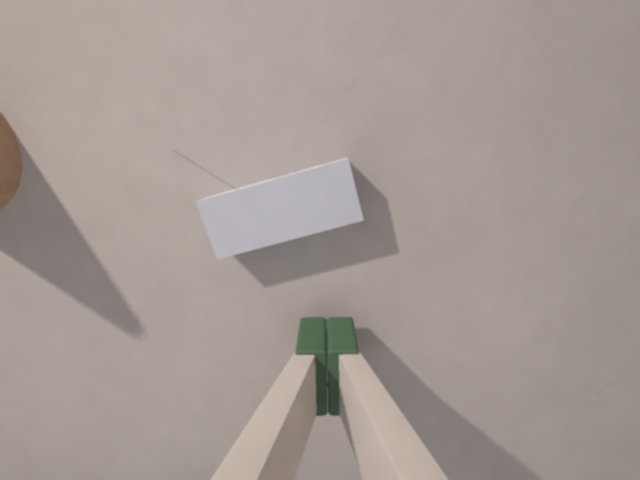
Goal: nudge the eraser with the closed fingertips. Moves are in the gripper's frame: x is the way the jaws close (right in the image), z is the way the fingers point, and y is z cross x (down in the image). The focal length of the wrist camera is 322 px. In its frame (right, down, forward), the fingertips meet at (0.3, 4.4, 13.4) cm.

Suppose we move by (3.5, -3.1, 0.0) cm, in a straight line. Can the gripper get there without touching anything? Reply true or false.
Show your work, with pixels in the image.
Path of the gripper's tip: (326, 345) to (415, 274)
Height above the table: 0.6 cm to 0.6 cm
Nothing is in the way.
Answer: true

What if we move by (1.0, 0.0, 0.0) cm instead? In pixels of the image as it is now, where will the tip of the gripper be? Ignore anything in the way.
(351, 345)

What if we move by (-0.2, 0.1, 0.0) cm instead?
(321, 347)
